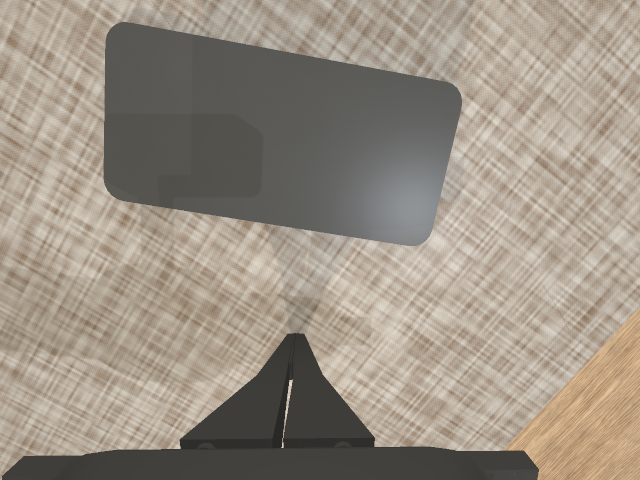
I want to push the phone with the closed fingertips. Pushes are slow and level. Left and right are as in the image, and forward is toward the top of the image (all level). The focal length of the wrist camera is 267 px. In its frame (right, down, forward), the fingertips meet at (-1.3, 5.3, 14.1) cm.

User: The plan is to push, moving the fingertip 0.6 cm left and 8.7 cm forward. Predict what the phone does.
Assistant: It slides along with almost no turn.

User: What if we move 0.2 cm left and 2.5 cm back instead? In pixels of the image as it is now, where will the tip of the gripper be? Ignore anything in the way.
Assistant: (293, 382)

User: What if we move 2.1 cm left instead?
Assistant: (257, 340)
